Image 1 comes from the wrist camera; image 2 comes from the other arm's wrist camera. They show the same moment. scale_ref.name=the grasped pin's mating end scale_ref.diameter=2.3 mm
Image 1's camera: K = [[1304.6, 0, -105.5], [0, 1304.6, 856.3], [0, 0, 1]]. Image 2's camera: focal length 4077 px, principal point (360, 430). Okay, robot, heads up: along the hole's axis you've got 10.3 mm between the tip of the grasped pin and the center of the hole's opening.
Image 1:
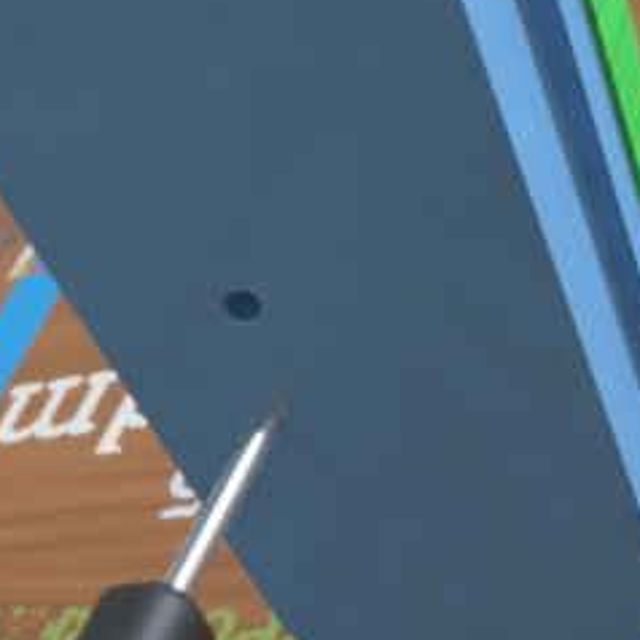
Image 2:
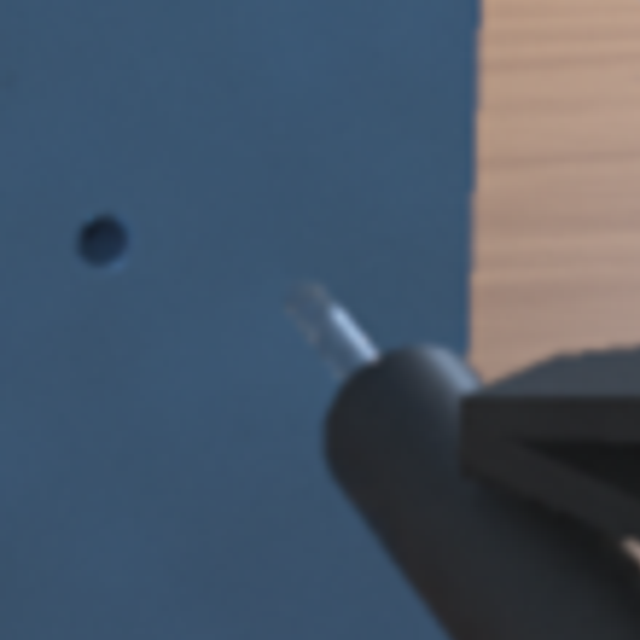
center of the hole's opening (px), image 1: (242, 308)
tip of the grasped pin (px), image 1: (292, 373)
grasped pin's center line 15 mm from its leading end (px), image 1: (213, 519)
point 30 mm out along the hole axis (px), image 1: (135, 588)
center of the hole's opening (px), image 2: (104, 243)
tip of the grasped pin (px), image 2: (290, 282)
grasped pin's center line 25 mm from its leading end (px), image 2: (408, 430)
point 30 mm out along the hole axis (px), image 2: (290, 429)
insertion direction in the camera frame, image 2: [-0.38, -0.36, 0.85]
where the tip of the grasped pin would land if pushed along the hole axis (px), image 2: (226, 224)
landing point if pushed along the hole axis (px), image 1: (325, 279)

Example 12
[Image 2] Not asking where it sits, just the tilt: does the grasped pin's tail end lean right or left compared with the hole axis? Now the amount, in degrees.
7.1° left

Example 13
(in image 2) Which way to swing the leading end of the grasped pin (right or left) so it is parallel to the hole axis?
left

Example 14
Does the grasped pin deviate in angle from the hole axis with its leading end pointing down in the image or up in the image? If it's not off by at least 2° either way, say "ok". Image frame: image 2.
down

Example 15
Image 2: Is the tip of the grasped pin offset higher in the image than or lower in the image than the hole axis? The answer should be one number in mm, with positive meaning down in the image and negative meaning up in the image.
-0.2

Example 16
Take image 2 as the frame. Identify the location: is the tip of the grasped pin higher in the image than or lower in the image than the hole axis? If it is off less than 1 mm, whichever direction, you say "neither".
neither
